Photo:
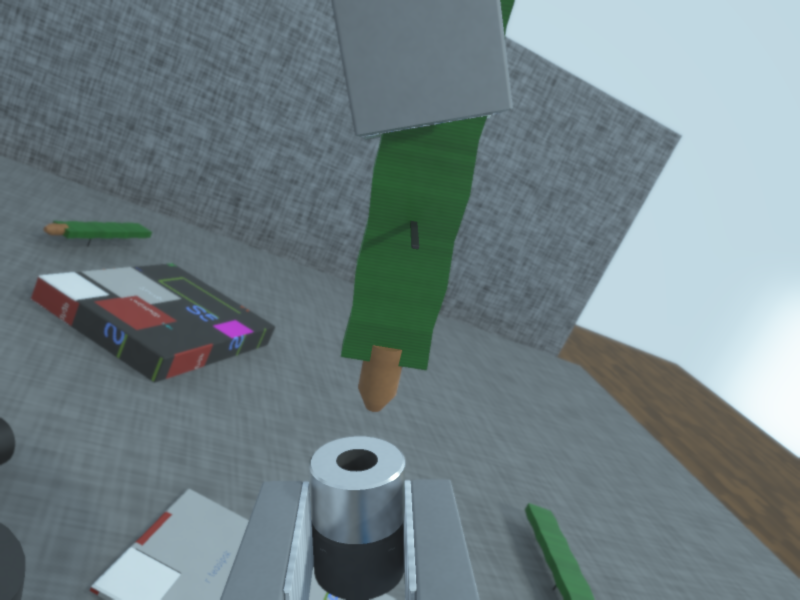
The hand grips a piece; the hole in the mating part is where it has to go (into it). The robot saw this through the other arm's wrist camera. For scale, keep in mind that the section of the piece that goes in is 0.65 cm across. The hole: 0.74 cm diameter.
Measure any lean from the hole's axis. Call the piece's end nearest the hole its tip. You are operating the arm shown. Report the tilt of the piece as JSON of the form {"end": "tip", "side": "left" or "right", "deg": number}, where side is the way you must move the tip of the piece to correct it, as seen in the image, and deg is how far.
{"end": "tip", "side": "right", "deg": 10.2}

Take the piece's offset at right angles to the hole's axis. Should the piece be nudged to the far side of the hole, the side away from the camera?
Yes

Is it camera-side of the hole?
Yes.

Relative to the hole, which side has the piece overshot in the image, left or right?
Right

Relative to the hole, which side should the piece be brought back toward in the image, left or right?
Left

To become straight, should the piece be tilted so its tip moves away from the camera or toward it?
It should be tilted so its tip moves toward the camera.
